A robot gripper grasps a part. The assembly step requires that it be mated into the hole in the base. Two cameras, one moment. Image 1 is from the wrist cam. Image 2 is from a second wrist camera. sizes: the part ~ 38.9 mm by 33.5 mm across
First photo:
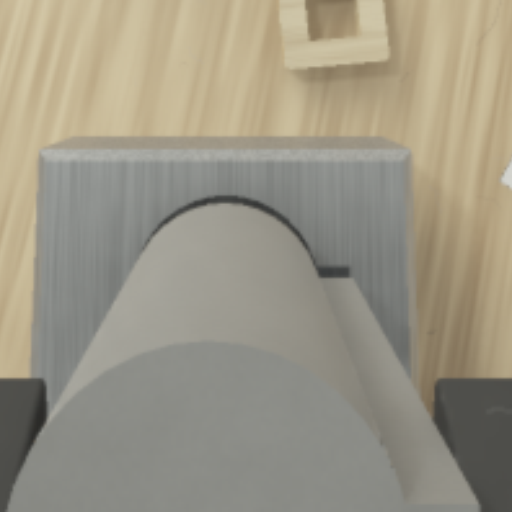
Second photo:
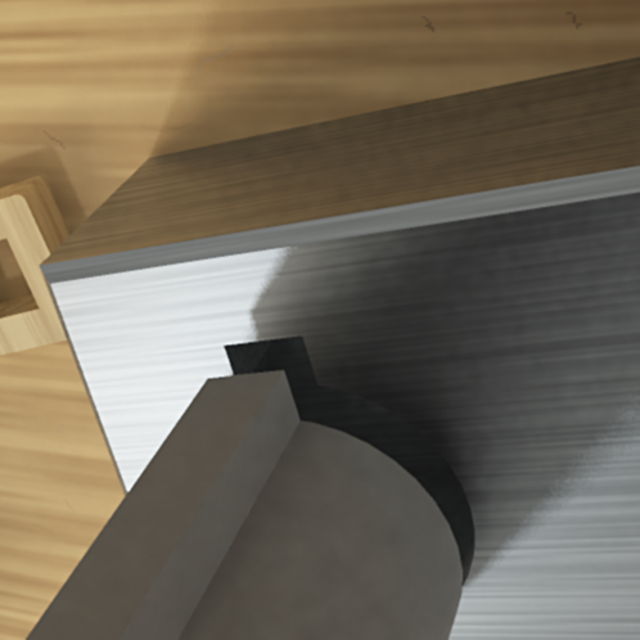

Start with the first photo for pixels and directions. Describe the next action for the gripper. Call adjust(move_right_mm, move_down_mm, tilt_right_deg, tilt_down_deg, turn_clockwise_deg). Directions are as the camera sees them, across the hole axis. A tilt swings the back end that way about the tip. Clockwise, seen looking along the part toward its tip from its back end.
adjust(0.1, -0.3, 0, 0, 0)

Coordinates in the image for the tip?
(224, 304)

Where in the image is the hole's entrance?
(225, 293)

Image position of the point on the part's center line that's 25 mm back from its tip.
(222, 344)

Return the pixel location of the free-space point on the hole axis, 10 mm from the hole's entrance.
(225, 307)

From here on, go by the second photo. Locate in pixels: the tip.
(304, 551)

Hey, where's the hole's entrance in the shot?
(318, 514)

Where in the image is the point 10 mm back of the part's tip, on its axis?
(276, 608)

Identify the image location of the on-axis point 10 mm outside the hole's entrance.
(293, 567)

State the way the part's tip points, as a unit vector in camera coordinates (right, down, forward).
[0.45, -0.42, 0.79]

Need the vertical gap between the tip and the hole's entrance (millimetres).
6.9

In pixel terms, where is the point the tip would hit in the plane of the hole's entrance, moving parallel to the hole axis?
(321, 515)

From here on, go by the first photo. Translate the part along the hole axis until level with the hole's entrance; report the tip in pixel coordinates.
(225, 295)

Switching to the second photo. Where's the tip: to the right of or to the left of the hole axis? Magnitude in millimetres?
0.3 mm right
